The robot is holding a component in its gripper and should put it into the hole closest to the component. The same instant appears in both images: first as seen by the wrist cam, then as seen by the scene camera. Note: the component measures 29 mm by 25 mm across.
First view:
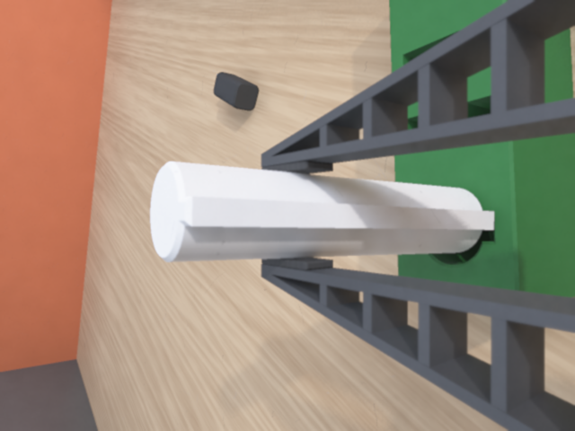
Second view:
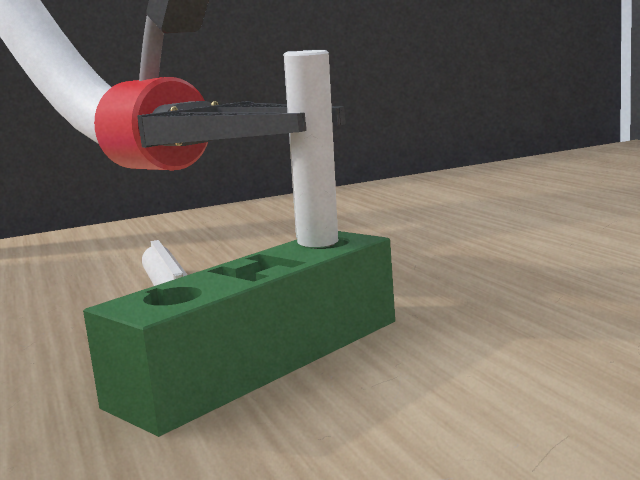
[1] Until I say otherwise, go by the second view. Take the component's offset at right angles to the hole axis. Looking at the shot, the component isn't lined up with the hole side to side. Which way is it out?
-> Left
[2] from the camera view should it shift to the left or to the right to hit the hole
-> to the right
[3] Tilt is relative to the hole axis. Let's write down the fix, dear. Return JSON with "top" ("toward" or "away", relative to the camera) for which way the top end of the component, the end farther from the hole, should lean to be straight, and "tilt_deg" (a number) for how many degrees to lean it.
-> {"top": "away", "tilt_deg": 3}
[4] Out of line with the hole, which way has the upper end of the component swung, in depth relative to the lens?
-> Toward the lens
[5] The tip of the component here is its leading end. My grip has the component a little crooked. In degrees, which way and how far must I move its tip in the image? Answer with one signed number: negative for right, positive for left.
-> -2°
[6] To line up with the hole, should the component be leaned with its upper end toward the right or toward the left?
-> Its upper end should be leaned toward the left.
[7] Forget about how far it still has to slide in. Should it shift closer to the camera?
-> No
